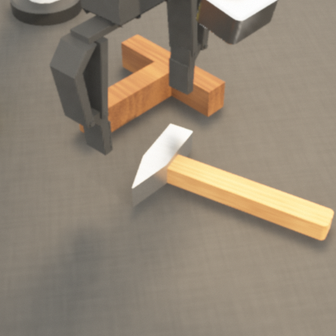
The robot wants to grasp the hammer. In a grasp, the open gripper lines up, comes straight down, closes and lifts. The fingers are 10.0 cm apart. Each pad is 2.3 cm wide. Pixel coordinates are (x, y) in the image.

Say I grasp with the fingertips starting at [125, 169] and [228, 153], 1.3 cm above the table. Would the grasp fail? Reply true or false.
false
